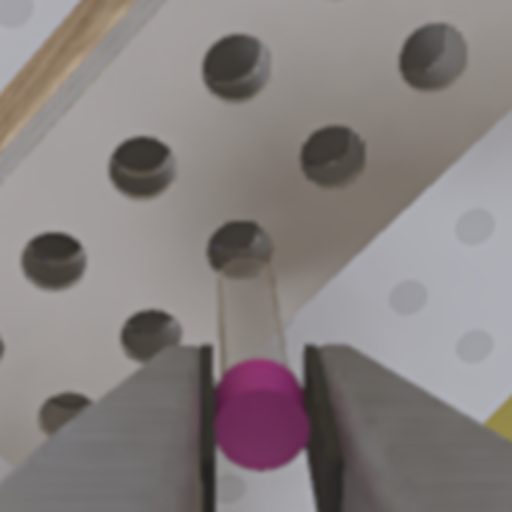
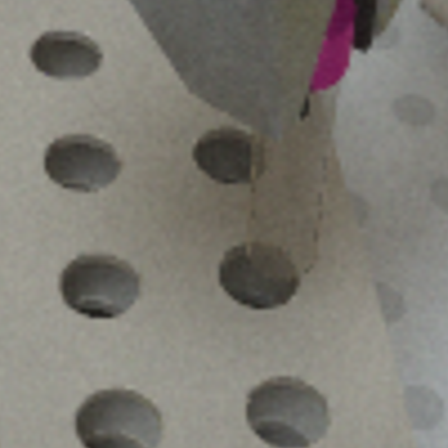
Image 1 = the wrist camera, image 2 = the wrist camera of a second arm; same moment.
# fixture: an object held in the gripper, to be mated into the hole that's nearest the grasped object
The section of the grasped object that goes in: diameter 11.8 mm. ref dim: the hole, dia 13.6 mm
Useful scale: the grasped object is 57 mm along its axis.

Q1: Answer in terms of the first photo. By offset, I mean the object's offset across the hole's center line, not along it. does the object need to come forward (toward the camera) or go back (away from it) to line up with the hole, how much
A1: forward, 3 mm

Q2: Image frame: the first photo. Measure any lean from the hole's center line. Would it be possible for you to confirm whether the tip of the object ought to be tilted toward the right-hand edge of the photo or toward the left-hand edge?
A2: It ought to be tilted toward the left-hand edge.

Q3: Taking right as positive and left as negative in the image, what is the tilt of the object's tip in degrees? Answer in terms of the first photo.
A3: 4°

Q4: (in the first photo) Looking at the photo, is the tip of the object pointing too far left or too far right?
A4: It's pointing too far right.

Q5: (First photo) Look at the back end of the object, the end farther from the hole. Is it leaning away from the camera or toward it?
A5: Toward it
